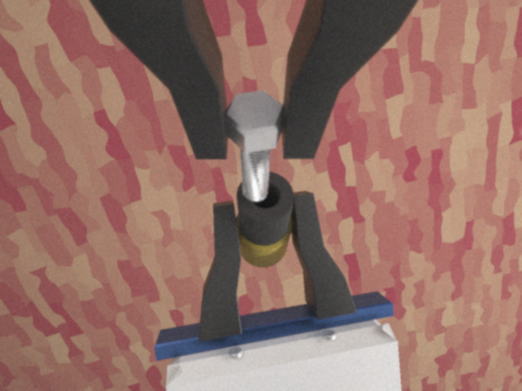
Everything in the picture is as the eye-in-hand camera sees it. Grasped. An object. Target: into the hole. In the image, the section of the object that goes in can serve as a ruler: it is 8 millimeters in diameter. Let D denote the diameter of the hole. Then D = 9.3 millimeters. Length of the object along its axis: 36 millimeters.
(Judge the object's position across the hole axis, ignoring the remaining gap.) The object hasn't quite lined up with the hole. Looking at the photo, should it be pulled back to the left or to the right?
It should be pulled back to the right.
